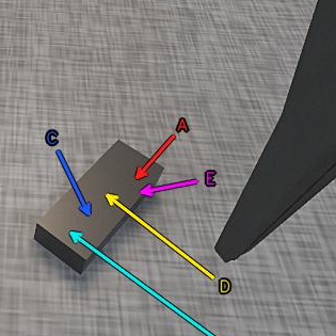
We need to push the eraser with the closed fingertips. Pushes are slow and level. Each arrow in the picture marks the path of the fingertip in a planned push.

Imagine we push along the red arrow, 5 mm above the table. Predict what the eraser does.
It slides along with almost no turn.
